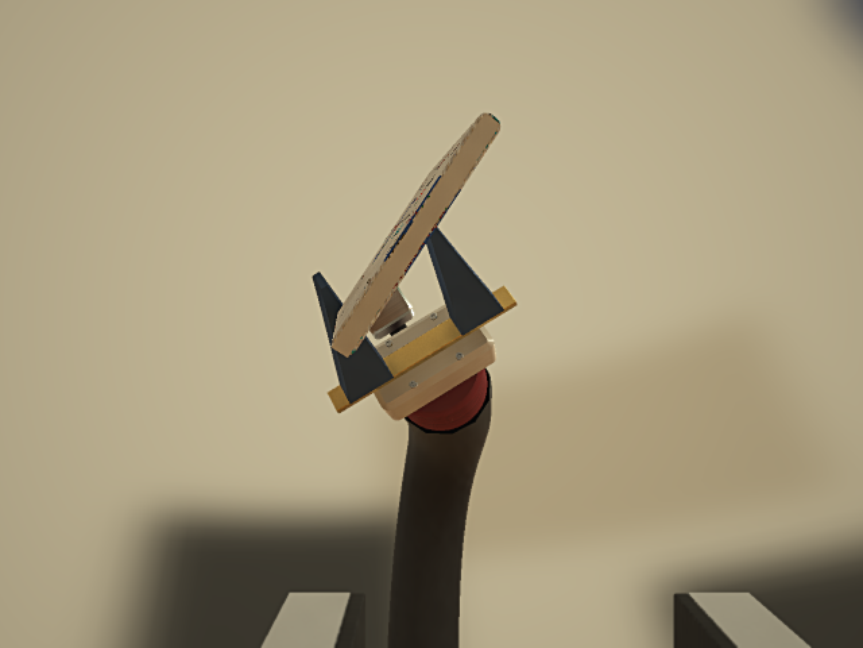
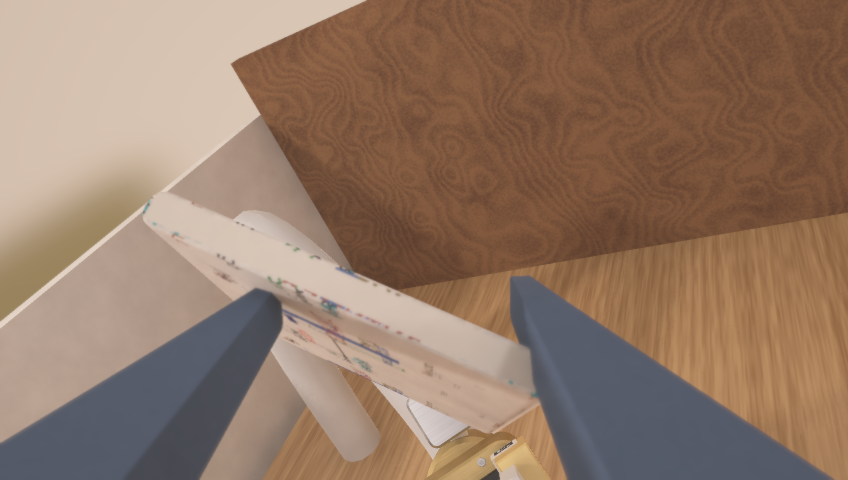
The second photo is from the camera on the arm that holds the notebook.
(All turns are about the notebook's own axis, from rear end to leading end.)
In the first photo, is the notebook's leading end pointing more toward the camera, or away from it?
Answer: toward

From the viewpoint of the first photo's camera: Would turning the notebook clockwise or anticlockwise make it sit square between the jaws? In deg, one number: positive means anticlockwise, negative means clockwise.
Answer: -26
